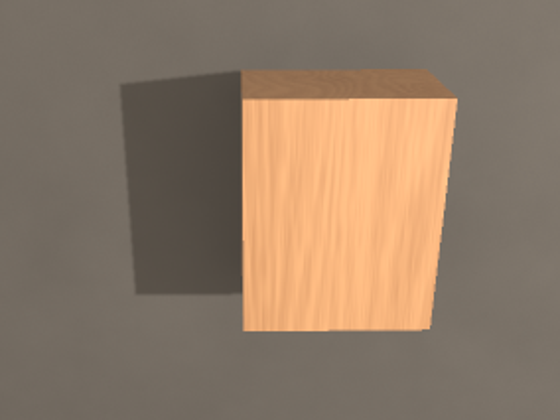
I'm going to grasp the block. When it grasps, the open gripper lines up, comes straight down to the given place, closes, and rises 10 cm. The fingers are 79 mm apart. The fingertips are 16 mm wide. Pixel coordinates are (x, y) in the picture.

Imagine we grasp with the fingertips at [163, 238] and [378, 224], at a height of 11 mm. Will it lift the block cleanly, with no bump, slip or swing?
No
